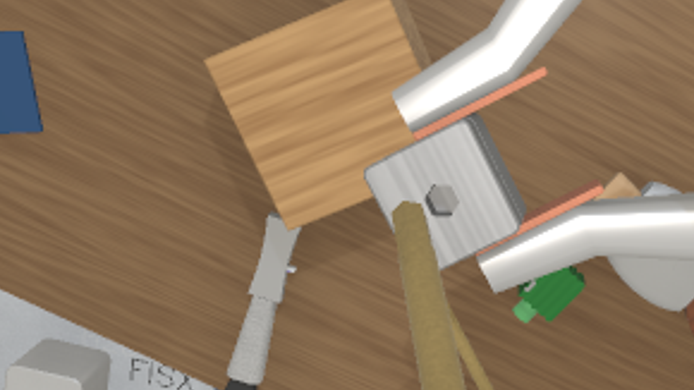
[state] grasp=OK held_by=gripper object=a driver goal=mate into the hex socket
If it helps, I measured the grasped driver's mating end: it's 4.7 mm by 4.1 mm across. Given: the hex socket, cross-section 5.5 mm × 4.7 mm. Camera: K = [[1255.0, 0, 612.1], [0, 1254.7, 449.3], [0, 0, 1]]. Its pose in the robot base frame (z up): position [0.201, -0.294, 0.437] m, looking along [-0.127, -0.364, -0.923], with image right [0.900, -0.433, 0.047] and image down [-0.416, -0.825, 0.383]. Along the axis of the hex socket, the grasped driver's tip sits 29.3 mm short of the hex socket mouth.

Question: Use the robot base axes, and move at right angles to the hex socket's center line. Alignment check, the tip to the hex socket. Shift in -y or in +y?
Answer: -y
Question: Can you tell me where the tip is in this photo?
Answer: [408, 214]
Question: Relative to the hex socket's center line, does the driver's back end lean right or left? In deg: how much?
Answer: 12° right
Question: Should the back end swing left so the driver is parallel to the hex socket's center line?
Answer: yes
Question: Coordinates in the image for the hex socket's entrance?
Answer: [441, 200]
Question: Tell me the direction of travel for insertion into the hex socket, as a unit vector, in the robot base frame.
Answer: [-0.01, -0.09, -1.00]
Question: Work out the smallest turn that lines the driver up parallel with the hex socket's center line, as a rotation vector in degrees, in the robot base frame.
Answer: [-27, 0, 0]
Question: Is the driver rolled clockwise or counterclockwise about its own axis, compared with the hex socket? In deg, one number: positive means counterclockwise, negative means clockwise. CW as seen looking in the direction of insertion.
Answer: -11
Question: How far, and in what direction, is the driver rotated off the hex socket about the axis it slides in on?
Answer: 11 degrees clockwise
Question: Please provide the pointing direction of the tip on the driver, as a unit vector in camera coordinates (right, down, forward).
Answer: [-0.22, -0.66, 0.72]
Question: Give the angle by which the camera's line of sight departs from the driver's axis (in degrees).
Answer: 32
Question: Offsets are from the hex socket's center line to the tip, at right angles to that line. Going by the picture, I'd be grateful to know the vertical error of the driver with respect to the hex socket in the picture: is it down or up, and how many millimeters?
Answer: Up, 1.6 mm
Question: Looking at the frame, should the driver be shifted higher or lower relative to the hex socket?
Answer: Lower
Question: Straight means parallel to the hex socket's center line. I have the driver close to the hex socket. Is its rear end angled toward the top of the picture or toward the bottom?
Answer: Bottom
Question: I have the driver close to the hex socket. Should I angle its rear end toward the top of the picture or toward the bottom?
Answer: Top
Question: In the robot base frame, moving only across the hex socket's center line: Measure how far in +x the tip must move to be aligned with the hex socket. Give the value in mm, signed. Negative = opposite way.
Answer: 0.2
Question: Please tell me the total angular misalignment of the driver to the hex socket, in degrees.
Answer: 27
